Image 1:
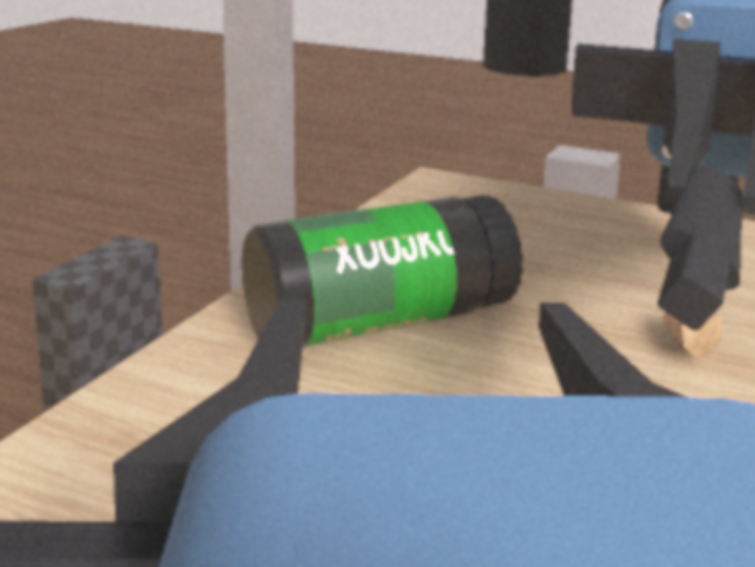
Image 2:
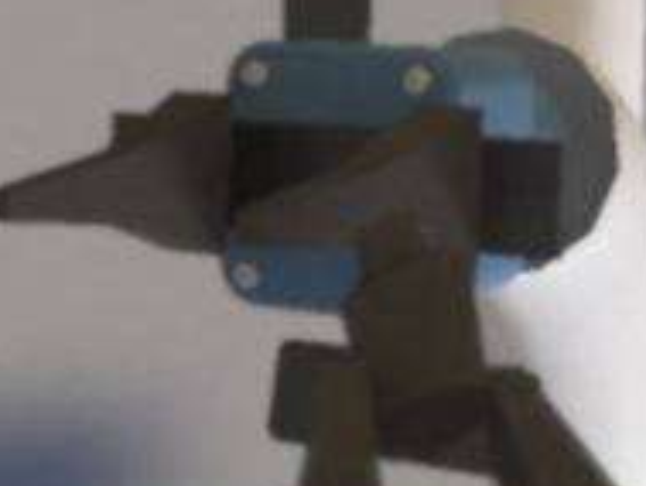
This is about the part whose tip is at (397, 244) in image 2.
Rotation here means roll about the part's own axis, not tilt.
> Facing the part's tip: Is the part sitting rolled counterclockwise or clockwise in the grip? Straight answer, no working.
clockwise

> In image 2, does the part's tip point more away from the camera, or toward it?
away

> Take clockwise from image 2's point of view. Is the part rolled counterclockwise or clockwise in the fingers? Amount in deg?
counterclockwise, 30°
